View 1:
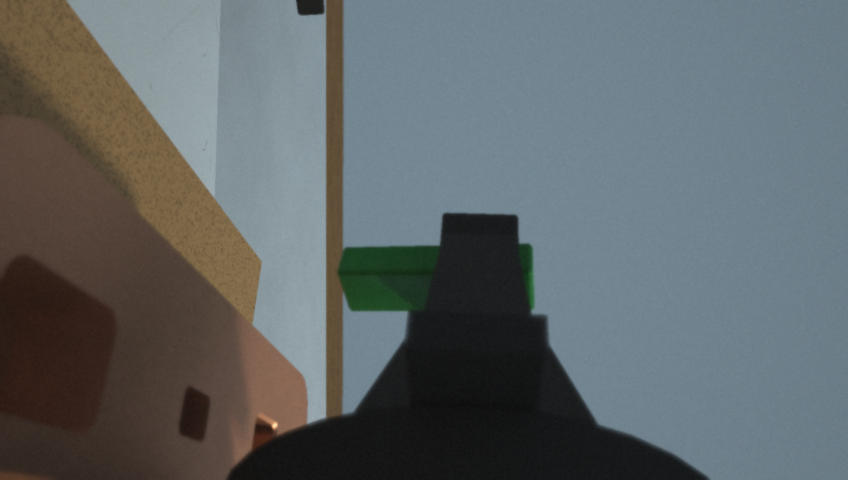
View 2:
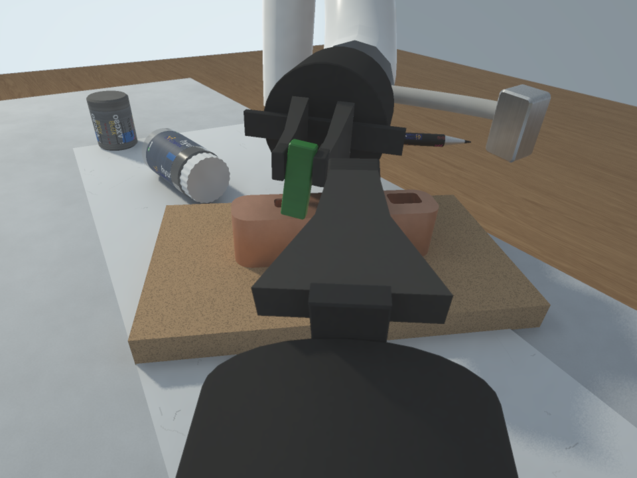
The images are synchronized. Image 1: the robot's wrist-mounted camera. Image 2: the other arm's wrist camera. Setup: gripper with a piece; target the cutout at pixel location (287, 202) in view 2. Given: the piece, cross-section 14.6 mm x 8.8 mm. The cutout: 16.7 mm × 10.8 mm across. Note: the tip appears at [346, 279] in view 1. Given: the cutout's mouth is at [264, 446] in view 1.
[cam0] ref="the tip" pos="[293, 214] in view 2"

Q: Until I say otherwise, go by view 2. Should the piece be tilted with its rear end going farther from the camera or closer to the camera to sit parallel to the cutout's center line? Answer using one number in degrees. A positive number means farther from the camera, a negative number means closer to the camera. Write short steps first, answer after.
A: Tip at [293, 214]
30 mm back along its center line: [300, 167]
If it were straight, that would be at [294, 167]
The difference has a component of 0.2 px farther from the camera
At about 0.78 px/mm, that's 0.2 / 0.78 = 0.3 mm
Its rear end leans asin(0.3 / 30) = 1° that way, so its tip points closer to the camera
Answer: -1
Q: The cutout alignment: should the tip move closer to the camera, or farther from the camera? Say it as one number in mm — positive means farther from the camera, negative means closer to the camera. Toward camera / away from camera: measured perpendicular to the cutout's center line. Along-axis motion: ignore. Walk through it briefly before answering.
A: View 2: tip at [293, 214], cutout at [287, 202]
View 1: tip at [346, 279], cutout at [264, 446]
Let g be the gap along the axis, d the offset away from view 2's camera, and s the offset to the right in view 2
s ≈ 4.1 mm
In view 2 it looks -6.8 mm out along the axis: 0.87 g + 0.49 d = -6.8
In view 1 it looks -38.5 mm across the axis (down is positive): 0.98 d - 0.21 s = -38.5
Solving: g = 13.8 mm, d = -38.4 mm
Answer: 38.4
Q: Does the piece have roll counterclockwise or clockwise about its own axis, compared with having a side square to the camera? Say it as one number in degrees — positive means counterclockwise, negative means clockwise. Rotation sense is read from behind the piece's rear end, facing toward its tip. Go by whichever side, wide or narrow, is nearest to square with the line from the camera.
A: -11
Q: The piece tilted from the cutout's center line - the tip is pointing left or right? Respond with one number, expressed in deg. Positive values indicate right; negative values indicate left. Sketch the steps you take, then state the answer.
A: Tip at [293, 214]
30 mm back along its center line: [300, 167]
If it were straight, that would be at [294, 167]
The difference has a component of 6.0 px right
At about 1.82 px/mm, that's 6.0 / 1.82 = 3.3 mm
Its rear end leans asin(3.3 / 30) = 6° that way, so its tip points left
Answer: -6
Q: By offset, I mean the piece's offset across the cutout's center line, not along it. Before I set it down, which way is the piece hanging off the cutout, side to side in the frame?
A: Right
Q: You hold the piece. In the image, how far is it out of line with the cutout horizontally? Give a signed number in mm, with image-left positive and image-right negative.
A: -4.1 mm
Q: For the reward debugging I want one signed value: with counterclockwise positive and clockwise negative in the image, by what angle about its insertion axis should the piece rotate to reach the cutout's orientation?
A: 22°
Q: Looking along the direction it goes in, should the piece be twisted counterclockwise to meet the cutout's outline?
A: Yes.
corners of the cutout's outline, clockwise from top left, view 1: [257, 414], [277, 426], [271, 476], [249, 469]
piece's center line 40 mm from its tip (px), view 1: [516, 277]
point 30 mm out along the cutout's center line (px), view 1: [402, 452]
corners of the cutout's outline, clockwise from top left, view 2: [274, 199], [298, 198], [300, 206], [275, 207]
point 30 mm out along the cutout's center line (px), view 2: [287, 161]
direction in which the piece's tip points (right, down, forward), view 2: [-0.15, 0.82, 0.55]
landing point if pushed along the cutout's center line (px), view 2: [293, 234]
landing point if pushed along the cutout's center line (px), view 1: [287, 277]
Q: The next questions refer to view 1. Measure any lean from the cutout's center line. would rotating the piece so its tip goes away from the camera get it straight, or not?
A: no
